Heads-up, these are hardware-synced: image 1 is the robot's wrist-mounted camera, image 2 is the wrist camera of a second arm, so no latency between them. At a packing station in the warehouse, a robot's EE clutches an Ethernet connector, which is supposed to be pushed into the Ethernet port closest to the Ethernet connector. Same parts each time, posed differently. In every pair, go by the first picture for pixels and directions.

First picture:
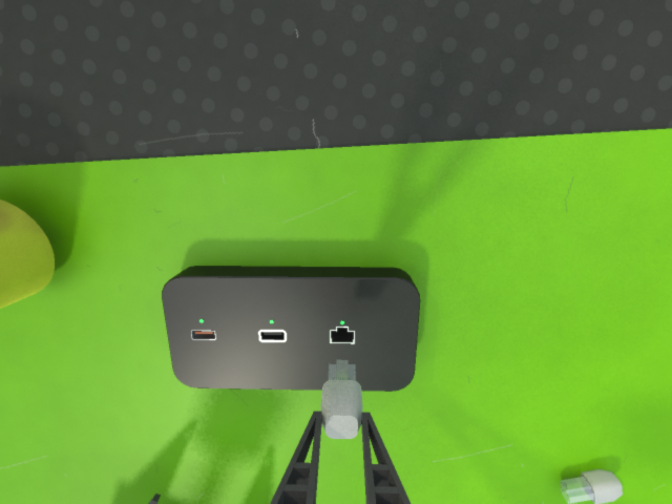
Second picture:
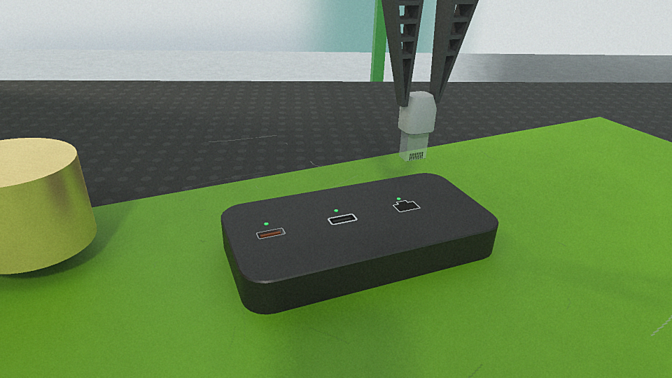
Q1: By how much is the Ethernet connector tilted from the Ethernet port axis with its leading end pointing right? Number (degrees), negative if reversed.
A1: 0

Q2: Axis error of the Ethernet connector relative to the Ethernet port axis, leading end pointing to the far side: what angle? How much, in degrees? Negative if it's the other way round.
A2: 0

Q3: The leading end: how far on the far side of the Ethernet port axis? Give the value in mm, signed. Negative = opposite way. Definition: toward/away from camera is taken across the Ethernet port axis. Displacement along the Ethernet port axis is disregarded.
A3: 0.0

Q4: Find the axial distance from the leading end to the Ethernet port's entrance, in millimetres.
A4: 28.6 mm

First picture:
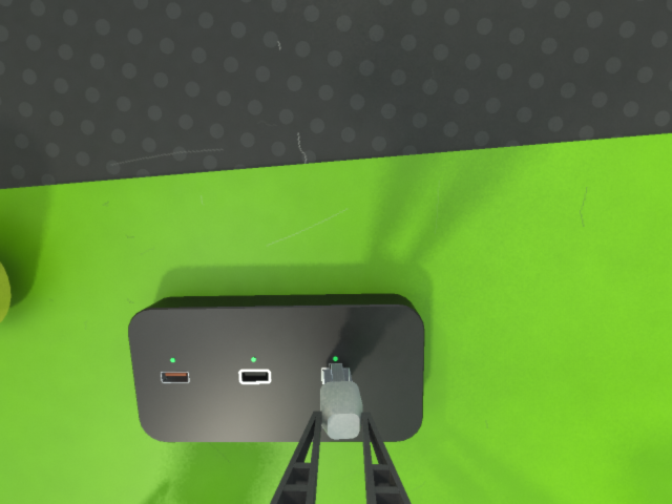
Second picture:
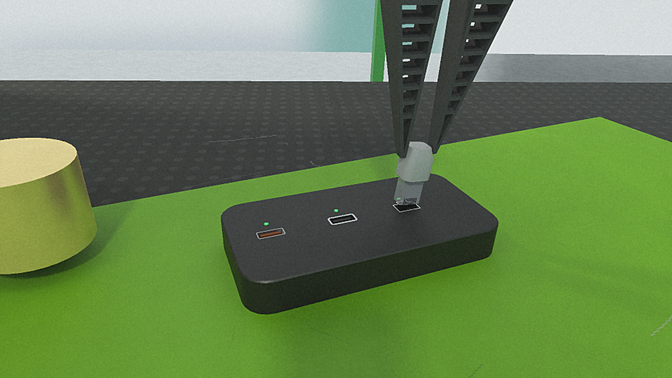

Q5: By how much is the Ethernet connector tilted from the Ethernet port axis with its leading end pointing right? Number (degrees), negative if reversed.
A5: -6

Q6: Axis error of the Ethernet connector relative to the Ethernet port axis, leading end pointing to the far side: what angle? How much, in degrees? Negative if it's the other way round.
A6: -1

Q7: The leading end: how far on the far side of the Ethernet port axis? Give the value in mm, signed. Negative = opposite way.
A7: -1.6

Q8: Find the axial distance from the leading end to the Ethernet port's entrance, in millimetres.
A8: 2.2 mm

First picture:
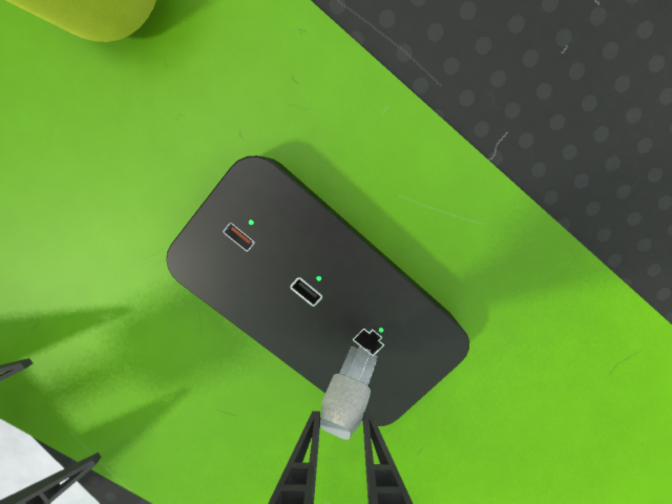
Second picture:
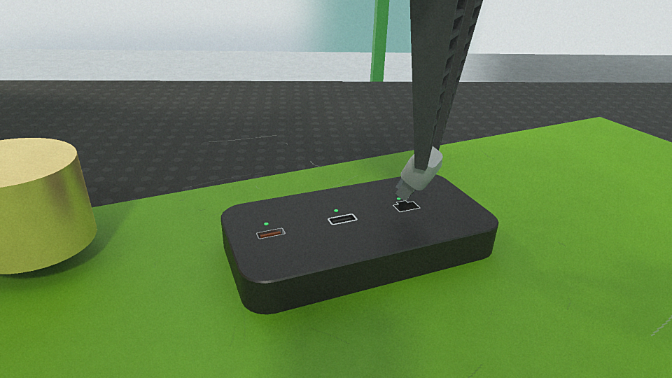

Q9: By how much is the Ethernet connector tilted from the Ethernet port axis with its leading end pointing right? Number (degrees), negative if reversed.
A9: 25

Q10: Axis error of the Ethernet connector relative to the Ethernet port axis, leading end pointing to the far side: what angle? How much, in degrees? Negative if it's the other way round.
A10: -21

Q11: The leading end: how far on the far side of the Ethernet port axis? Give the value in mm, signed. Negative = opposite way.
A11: -0.8

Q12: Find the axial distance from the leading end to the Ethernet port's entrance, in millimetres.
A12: 10.9 mm

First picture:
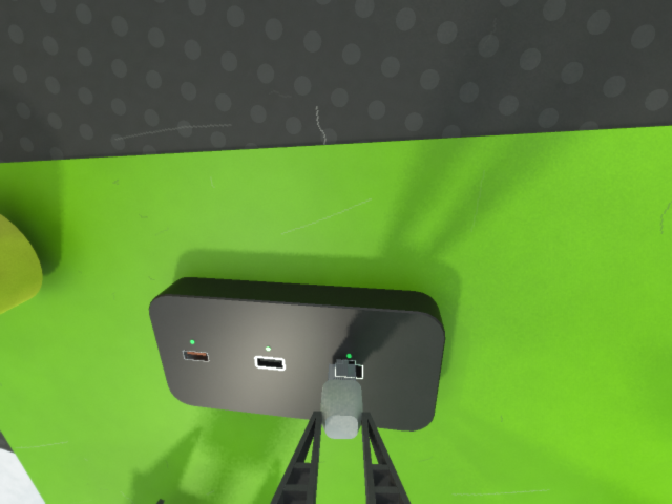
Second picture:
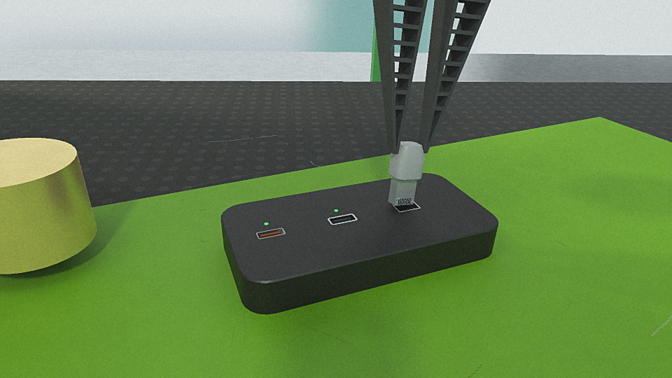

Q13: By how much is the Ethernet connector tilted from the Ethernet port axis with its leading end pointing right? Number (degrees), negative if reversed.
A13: -6

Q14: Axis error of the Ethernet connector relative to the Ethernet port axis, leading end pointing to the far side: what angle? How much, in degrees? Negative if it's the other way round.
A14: 8

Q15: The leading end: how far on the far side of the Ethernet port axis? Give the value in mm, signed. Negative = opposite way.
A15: -1.2

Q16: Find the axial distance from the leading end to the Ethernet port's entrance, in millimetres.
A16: 1.9 mm
